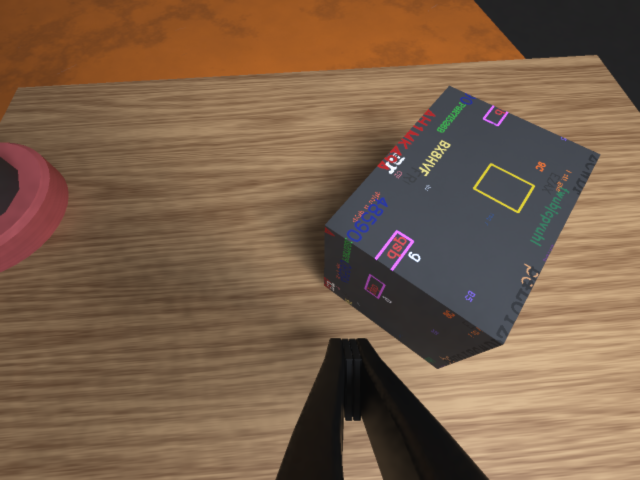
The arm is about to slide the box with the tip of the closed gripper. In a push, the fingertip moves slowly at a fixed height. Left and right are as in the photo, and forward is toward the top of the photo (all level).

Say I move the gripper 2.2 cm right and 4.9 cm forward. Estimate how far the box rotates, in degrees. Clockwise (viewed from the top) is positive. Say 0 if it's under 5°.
12

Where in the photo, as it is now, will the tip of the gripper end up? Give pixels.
(393, 250)

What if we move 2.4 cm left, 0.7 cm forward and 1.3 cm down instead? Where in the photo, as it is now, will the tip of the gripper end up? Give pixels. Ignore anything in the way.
(290, 352)

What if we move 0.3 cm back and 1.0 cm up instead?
(350, 369)

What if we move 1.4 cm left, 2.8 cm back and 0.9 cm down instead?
(311, 448)

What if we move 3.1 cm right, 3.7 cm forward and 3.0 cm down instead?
(401, 295)

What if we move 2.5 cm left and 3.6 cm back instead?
(277, 477)

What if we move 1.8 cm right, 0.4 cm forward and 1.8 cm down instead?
(386, 360)
